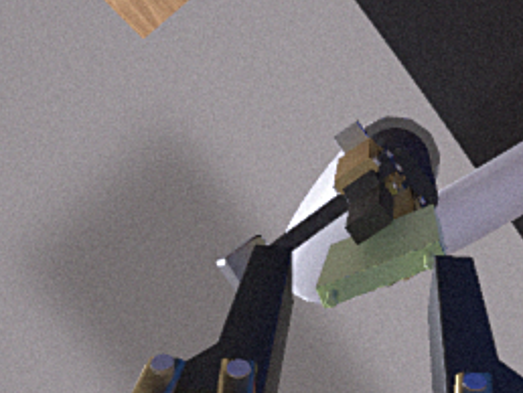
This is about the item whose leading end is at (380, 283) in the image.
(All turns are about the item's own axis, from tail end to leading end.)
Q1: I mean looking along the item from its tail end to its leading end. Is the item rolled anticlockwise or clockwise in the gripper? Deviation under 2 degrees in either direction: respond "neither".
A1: anticlockwise
